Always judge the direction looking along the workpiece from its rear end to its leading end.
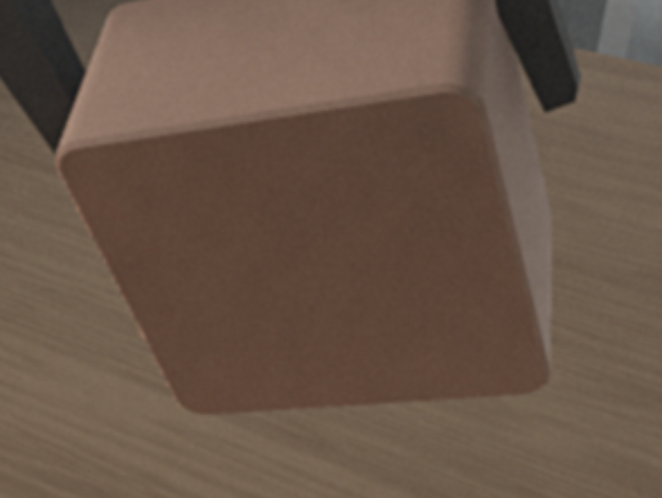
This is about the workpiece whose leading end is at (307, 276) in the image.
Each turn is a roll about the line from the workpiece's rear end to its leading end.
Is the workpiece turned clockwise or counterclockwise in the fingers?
counterclockwise
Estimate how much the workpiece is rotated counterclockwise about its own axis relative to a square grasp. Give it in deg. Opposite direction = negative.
15
